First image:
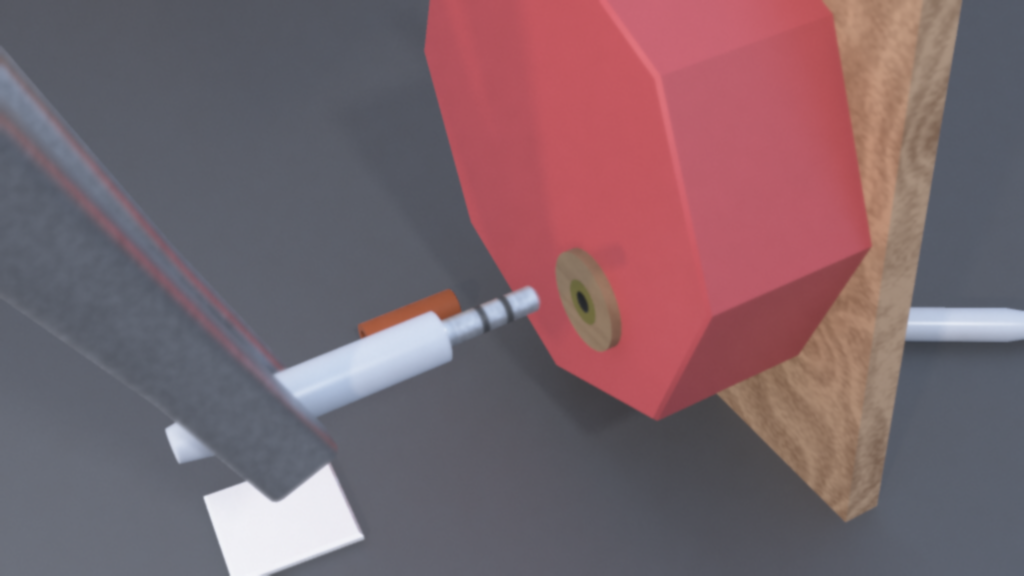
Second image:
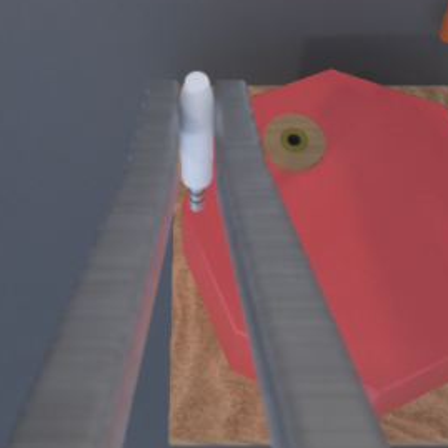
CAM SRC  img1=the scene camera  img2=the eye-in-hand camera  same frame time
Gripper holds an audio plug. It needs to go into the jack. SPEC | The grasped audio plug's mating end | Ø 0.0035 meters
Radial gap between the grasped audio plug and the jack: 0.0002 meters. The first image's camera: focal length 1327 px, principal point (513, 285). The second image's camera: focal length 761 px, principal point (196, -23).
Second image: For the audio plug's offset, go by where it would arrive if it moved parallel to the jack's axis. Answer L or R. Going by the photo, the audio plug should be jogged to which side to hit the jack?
R
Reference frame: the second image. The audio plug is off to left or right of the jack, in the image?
Left
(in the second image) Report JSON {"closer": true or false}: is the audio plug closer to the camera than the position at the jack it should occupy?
{"closer": true}
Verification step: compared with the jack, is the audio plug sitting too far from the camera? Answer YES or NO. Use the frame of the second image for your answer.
NO
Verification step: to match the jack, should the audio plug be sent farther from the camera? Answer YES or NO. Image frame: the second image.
YES
